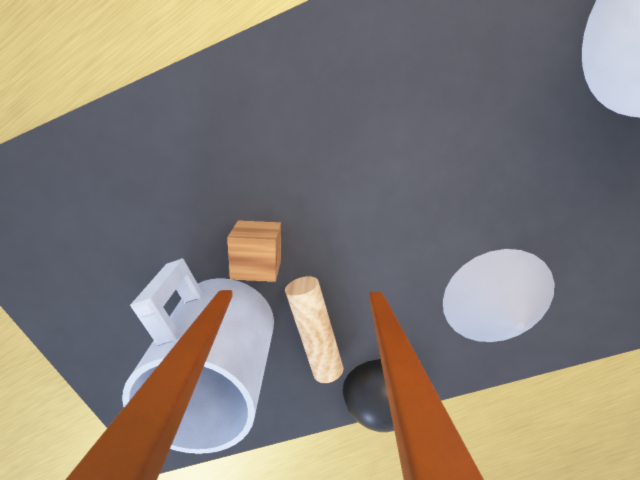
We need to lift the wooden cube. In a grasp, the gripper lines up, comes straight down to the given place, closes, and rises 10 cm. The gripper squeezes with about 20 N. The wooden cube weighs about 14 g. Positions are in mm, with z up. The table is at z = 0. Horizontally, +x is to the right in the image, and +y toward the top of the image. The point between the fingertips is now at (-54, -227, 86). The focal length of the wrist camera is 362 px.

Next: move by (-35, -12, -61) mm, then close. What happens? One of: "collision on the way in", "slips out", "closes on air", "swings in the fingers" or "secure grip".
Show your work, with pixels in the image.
Open fingertips: (201, 256) and (300, 258)
Their height above the table: 25 mm
Way in: clear.
The fingers overlap it by 4 mm from their tips.
Width at the pads: 27 mm
Once gripped, the pads press on it head-on.
Weight: about 14 g
Center of mass: (256, 250), 0 mm horizontally from the middle of where it's gripped
The pads can hold that.
Answer: secure grip

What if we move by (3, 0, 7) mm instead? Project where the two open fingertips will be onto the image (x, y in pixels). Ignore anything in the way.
(235, 301) and (377, 303)

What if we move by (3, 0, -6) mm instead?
(241, 284) and (373, 286)

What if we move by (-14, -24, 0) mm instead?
(207, 336) and (336, 338)

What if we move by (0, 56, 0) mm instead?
(218, 168) and (377, 169)
